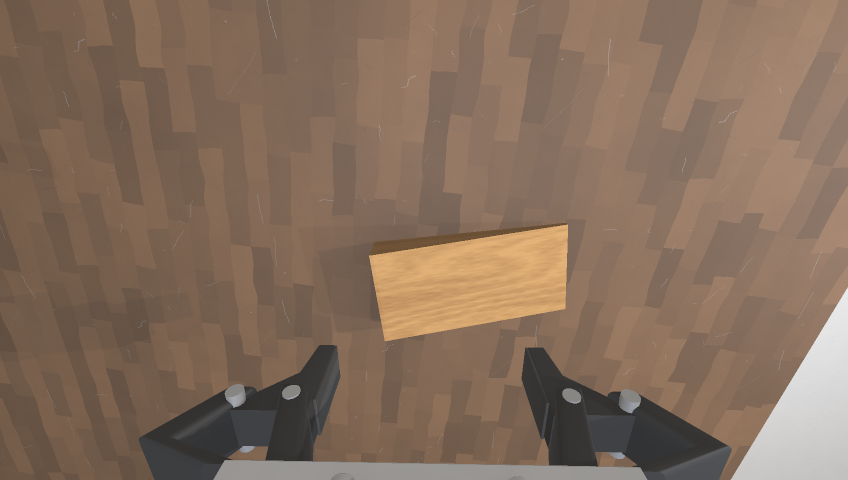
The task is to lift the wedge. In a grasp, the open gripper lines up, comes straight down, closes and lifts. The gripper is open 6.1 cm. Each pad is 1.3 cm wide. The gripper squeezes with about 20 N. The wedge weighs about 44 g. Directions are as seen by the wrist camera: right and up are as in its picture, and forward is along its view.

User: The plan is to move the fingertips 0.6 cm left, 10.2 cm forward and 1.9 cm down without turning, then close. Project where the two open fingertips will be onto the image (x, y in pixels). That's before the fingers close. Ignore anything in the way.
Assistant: (369, 334) and (467, 335)

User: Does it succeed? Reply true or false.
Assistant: false
